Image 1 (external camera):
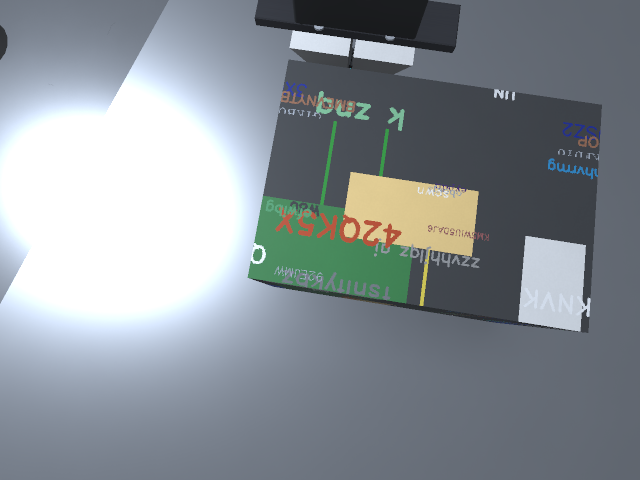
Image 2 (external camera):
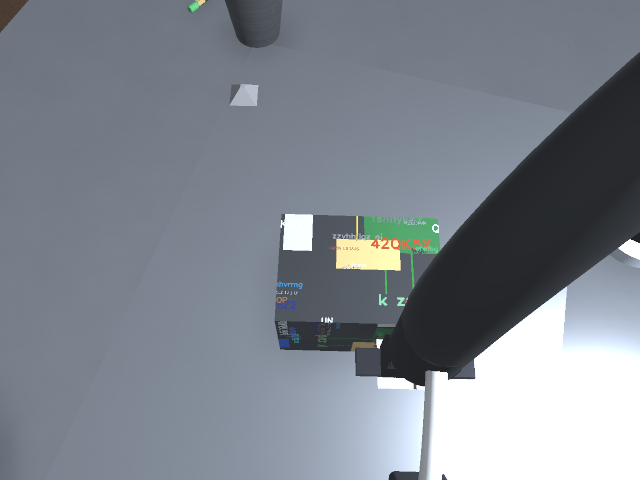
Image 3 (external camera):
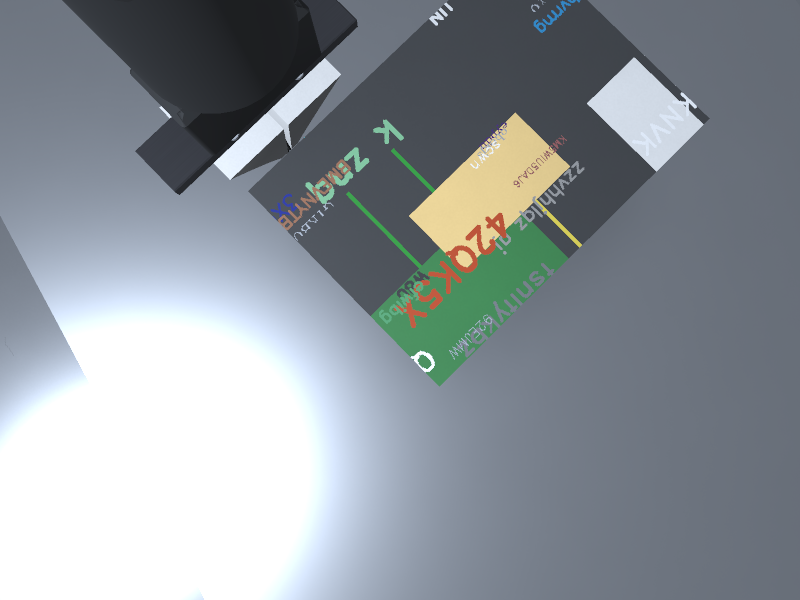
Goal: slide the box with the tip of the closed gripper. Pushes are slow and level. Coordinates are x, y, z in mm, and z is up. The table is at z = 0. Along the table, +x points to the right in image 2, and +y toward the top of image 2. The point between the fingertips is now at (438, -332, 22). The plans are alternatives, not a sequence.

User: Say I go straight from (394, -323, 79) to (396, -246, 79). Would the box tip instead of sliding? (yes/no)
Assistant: no

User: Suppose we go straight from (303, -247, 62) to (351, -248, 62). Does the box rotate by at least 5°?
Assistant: No

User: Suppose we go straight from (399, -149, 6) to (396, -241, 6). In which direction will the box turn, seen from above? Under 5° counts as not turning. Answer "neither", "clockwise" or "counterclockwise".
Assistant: neither

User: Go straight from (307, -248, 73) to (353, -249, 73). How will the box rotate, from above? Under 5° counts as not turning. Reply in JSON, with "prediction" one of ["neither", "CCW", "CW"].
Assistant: {"prediction": "neither"}

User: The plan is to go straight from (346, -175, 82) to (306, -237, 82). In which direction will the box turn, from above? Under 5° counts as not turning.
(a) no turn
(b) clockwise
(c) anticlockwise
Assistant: c

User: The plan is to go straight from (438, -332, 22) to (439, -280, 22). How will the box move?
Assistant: It slides, and turns counterclockwise by about 10° (seen from above).

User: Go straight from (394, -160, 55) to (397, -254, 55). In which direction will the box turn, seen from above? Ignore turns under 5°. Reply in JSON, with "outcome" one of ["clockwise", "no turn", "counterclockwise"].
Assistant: {"outcome": "no turn"}
